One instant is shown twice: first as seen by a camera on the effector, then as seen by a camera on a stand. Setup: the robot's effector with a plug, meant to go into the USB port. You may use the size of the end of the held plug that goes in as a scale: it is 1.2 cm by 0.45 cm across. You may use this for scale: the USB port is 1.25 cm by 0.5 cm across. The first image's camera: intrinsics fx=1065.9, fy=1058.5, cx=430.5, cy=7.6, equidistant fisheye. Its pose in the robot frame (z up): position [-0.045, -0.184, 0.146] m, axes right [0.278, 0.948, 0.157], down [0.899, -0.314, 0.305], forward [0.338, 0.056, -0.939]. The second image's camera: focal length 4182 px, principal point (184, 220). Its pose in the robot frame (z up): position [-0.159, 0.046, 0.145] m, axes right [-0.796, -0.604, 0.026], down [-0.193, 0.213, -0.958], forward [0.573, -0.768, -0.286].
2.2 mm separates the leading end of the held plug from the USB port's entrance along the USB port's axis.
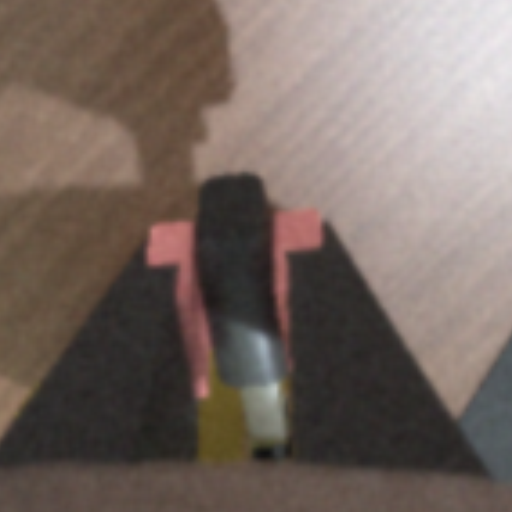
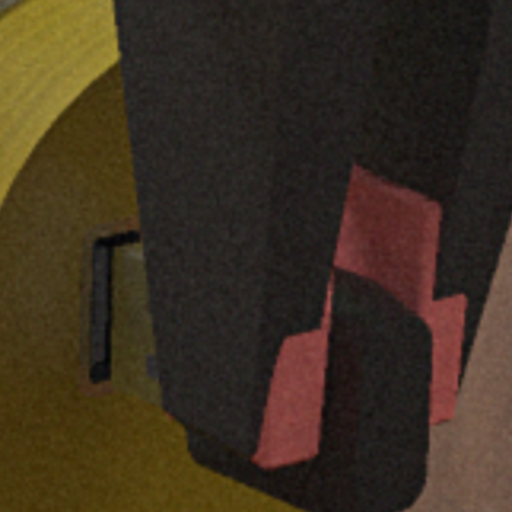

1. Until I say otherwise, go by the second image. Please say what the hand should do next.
It's lined up and straight, so guide it straight in.
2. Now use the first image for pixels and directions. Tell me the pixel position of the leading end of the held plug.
(268, 416)
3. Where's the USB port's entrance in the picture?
(271, 429)
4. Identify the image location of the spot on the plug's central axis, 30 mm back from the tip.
(232, 217)
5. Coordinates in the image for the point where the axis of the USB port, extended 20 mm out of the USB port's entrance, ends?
(247, 304)
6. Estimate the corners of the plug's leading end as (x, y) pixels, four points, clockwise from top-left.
(250, 390), (283, 386), (287, 445), (251, 448)
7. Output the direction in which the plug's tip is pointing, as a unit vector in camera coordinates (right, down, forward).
[0.06, 0.95, 0.32]
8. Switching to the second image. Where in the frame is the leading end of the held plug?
(131, 313)
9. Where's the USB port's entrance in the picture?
(114, 306)
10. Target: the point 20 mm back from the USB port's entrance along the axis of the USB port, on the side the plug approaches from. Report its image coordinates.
(274, 370)
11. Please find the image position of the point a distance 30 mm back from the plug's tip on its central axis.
(379, 412)
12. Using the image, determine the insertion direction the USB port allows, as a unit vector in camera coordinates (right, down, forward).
[-0.64, -0.24, 0.73]
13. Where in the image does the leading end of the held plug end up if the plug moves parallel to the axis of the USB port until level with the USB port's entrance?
(114, 306)
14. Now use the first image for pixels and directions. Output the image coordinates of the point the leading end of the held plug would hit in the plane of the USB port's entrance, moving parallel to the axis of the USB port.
(270, 429)
